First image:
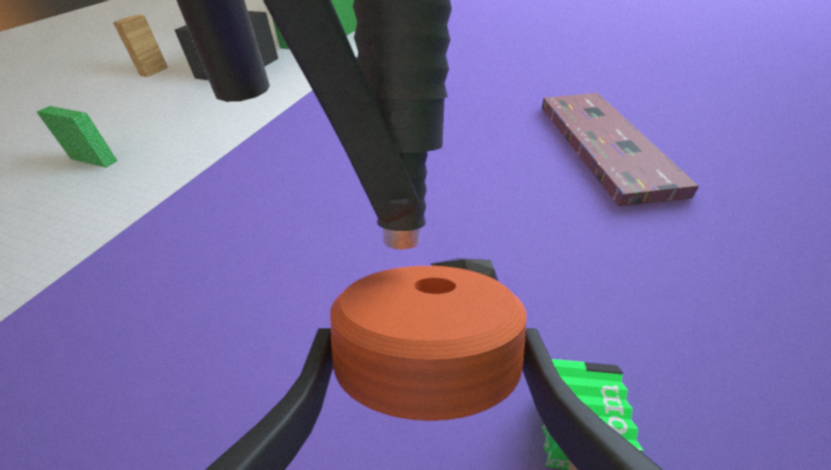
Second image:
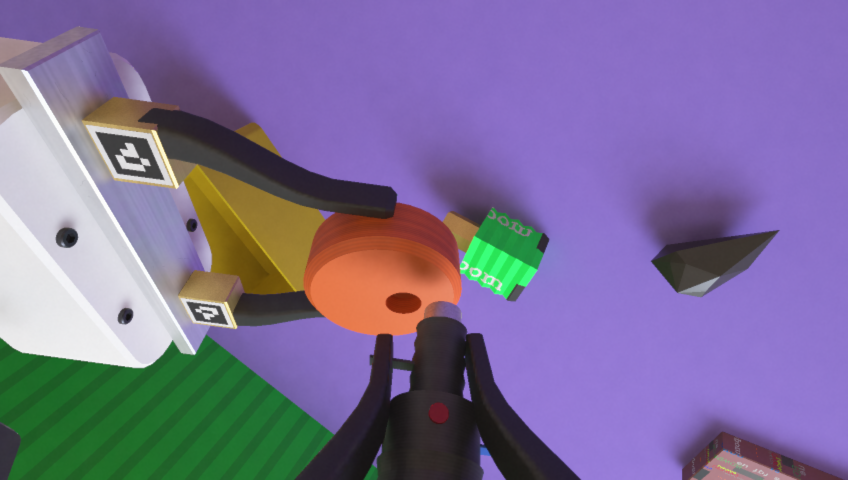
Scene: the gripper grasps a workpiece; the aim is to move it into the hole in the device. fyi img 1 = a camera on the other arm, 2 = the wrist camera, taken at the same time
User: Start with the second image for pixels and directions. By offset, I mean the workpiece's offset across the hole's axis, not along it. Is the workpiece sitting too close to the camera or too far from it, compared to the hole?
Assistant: Too close
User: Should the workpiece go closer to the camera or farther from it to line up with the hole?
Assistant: Farther
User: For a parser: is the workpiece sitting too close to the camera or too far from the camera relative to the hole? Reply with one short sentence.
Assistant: It is too close to the camera.
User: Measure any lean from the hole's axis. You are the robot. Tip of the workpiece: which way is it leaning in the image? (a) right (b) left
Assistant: a
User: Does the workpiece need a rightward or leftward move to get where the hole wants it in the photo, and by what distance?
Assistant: Leftward, 11.0 mm
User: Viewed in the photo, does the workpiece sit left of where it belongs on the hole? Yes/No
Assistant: No
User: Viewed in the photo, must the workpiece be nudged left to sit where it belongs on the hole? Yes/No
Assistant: Yes
